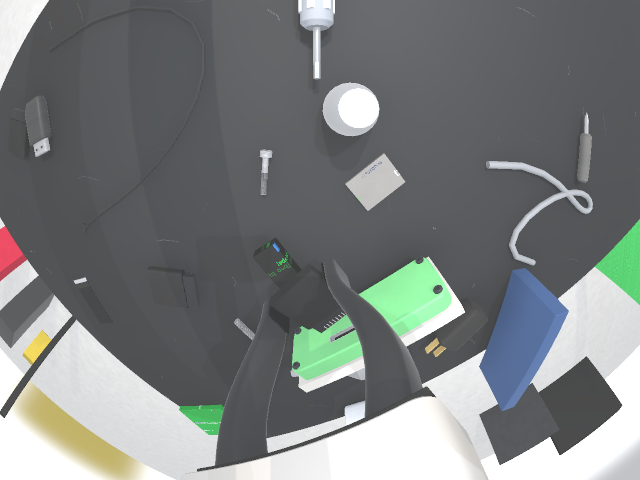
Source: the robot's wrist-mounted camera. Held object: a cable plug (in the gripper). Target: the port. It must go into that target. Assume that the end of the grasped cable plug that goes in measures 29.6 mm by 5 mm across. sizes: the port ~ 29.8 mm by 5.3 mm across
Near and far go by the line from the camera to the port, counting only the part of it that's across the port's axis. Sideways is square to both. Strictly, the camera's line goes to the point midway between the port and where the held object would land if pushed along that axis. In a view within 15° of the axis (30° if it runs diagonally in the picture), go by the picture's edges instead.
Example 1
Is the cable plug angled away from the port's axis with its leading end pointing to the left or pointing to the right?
right

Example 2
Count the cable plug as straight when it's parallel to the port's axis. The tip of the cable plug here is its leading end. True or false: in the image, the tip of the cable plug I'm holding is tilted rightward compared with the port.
True

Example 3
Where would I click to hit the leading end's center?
[337, 318]

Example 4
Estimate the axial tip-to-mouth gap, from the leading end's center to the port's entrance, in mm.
11.1 mm

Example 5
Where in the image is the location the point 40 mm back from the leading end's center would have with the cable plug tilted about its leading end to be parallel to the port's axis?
[298, 277]

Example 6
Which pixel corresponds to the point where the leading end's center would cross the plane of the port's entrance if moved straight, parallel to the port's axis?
[346, 328]

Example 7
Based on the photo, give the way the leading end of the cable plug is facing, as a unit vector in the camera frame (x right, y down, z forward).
[0.68, 0.59, 0.44]

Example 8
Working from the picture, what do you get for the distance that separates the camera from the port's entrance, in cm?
18.8 cm

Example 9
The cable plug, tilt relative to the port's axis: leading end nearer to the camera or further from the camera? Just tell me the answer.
further

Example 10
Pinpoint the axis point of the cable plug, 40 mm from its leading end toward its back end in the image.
[292, 287]

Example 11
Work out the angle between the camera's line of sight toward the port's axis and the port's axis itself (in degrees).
51 degrees

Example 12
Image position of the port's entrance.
[348, 330]

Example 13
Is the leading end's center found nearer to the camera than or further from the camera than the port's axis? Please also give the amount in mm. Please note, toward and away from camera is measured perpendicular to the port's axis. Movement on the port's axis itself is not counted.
further, 3.5 mm

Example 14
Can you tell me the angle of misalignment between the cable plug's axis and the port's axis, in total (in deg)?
11 degrees
